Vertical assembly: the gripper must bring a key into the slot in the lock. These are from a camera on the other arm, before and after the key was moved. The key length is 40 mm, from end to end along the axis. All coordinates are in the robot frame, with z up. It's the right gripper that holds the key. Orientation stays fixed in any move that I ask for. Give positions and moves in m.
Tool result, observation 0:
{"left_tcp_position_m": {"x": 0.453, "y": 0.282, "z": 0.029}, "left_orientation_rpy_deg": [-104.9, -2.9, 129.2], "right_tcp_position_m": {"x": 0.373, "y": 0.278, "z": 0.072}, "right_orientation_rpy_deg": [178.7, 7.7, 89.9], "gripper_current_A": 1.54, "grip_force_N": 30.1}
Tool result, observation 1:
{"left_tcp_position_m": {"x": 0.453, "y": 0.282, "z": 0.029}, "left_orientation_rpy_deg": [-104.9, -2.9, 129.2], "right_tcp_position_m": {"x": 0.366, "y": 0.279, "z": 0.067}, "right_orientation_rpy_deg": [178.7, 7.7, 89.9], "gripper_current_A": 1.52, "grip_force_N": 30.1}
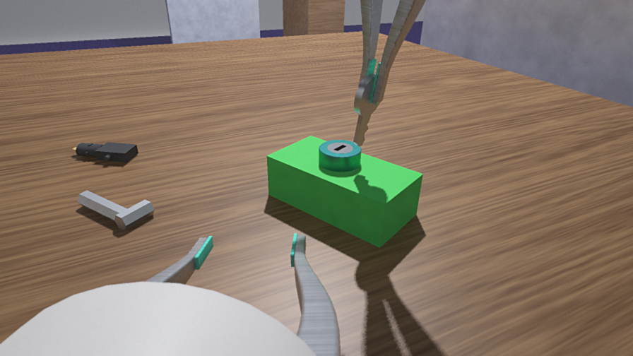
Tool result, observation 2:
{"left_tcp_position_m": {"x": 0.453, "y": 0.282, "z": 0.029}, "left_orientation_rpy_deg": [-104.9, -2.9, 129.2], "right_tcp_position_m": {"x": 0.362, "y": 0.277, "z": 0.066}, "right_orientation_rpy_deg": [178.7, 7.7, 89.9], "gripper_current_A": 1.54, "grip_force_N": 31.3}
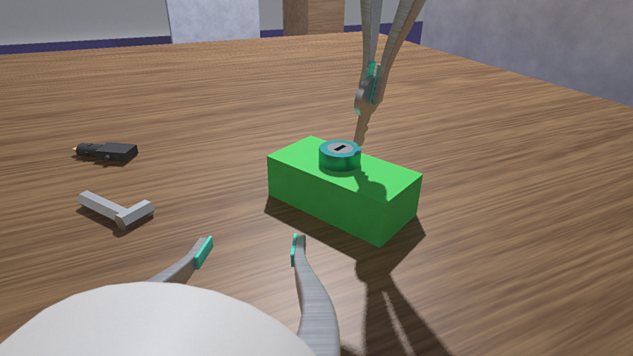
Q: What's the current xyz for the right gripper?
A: {"x": 0.362, "y": 0.277, "z": 0.066}
